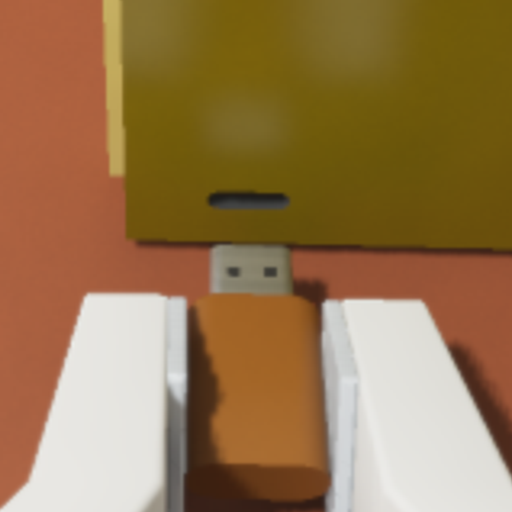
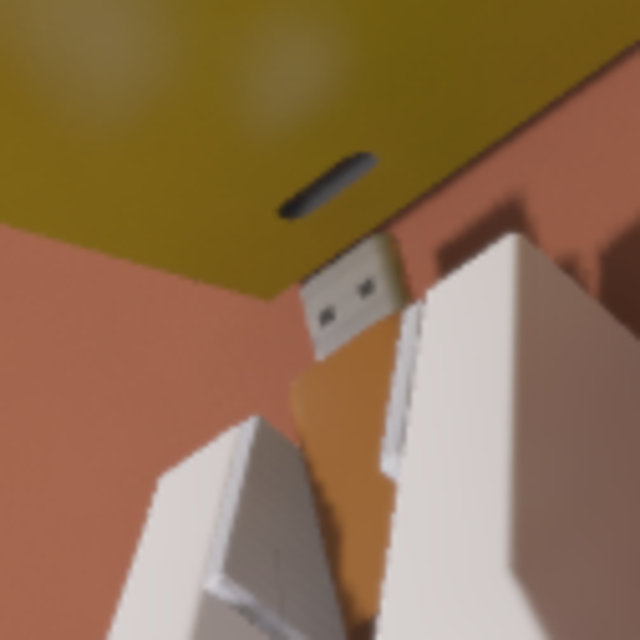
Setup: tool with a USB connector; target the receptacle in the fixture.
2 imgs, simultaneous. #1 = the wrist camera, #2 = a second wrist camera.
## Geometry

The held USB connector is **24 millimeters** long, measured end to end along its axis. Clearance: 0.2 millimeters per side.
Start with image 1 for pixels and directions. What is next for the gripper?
It's lined up and straight, so slide it straight in.
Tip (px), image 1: (250, 251)
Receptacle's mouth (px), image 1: (248, 200)
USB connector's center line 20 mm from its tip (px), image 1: (256, 438)
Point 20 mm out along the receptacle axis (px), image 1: (253, 375)
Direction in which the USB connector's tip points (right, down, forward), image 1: [0.02, -0.66, 0.75]
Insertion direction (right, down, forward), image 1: [0.03, -0.66, 0.75]
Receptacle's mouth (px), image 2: (326, 186)
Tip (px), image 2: (347, 263)
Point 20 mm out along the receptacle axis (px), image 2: (395, 449)
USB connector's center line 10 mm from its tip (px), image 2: (382, 395)
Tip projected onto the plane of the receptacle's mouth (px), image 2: (327, 186)
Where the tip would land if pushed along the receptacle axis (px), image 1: (249, 201)
